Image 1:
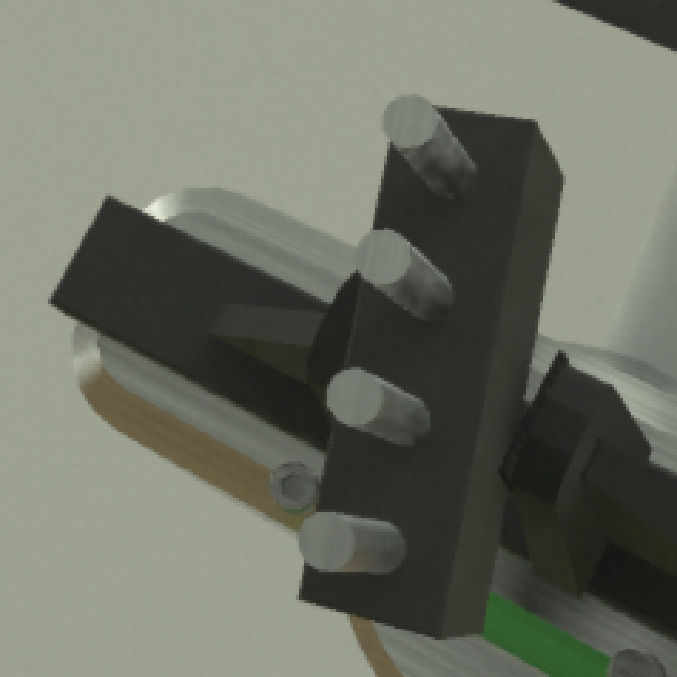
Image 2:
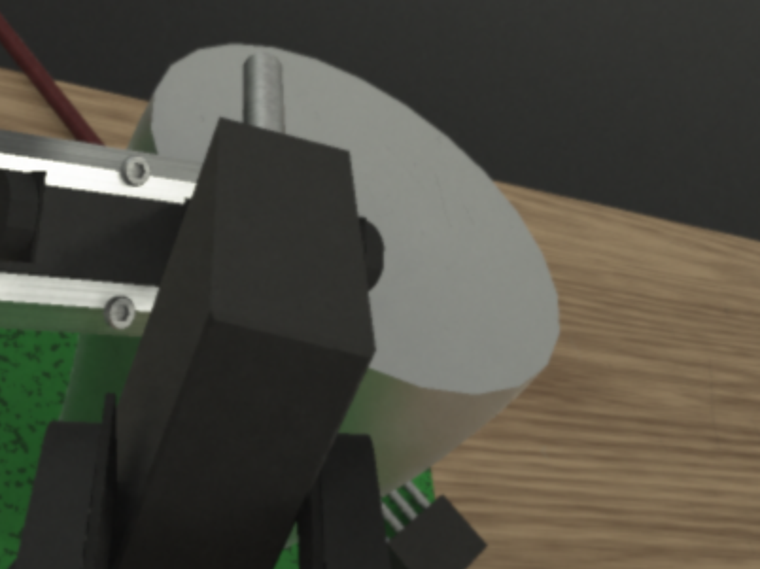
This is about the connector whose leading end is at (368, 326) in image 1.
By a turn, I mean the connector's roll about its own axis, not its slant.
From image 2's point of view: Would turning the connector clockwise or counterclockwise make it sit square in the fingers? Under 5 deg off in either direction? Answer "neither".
Counterclockwise

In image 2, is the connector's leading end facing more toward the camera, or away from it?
Away
